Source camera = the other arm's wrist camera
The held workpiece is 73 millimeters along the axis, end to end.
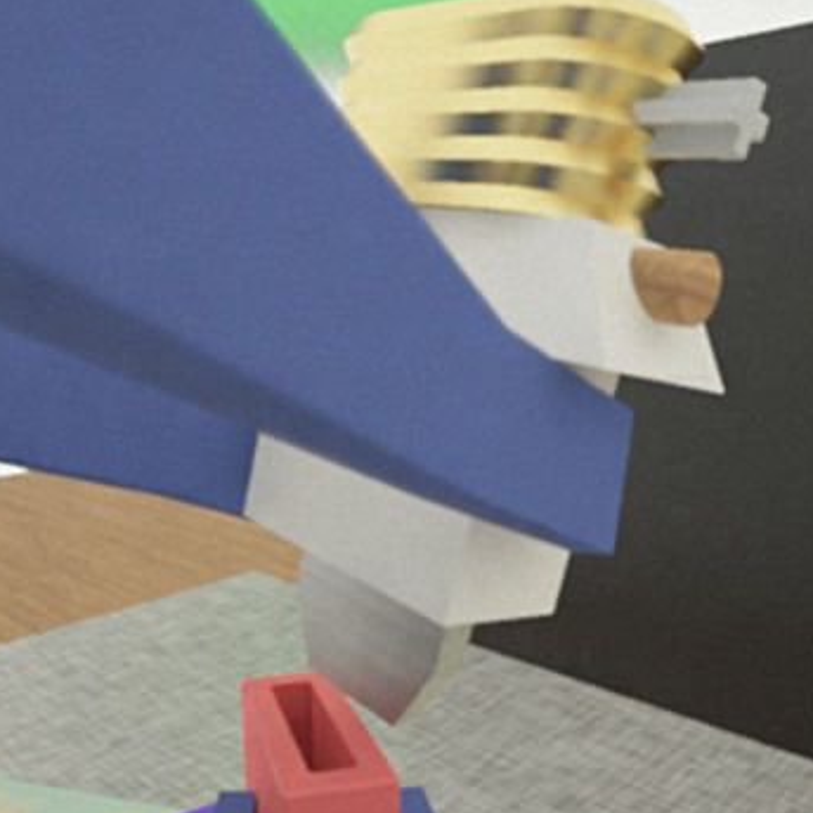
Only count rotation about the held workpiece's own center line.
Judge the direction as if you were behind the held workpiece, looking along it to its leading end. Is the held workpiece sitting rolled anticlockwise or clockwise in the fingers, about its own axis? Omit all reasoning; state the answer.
anticlockwise
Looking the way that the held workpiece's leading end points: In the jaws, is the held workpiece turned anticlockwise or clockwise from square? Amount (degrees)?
anticlockwise, 2°
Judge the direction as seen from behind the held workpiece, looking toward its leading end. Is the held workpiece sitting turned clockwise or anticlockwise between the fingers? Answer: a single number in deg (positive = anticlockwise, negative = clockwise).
+2
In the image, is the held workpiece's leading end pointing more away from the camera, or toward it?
away
